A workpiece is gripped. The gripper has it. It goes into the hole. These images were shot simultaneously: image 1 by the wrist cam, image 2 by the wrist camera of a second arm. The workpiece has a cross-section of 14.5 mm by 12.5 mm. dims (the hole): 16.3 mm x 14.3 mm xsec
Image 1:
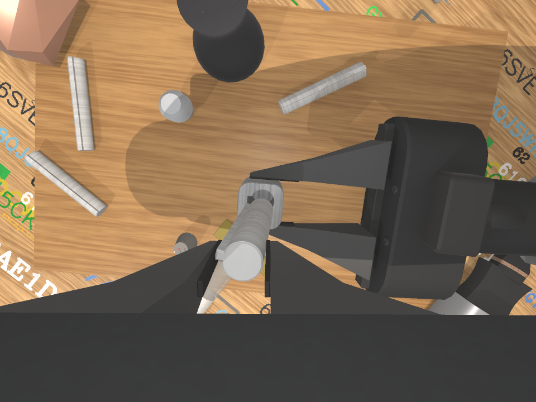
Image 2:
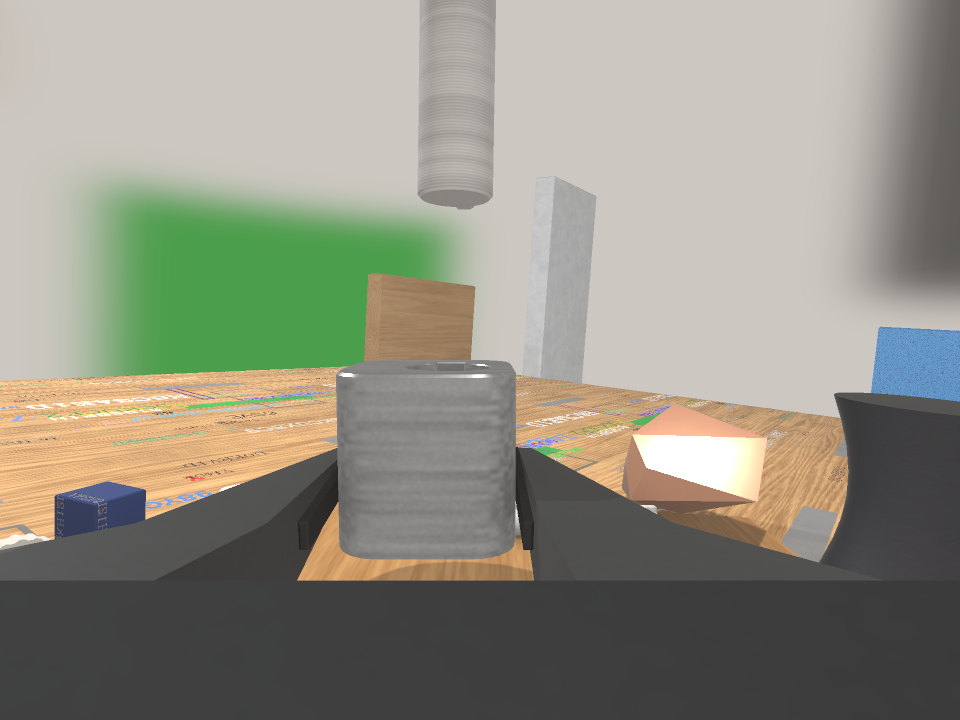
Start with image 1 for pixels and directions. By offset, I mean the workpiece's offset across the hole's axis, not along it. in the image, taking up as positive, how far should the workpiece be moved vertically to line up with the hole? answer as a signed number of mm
-1.3 mm
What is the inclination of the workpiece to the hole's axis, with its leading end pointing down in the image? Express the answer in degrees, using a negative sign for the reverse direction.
1.1
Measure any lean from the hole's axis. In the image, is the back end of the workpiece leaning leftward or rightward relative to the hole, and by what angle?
Leftward, 2.8°
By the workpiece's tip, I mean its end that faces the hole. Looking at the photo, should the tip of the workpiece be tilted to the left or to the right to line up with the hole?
To the left.
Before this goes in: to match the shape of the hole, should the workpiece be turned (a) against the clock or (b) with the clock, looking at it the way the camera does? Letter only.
a
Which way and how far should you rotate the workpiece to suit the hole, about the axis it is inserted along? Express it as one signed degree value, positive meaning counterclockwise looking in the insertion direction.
+10.0°
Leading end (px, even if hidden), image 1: (261, 209)
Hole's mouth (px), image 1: (262, 201)
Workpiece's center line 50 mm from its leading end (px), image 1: (250, 238)
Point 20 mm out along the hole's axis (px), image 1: (261, 208)
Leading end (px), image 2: (455, 198)
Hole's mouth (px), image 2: (448, 366)
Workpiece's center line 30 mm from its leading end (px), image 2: (457, 14)
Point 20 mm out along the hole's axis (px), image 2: (447, 247)
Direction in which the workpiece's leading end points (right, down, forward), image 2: [-0.02, 1.00, 0.03]
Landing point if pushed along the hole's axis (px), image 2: (455, 366)
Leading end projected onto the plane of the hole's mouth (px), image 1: (262, 199)
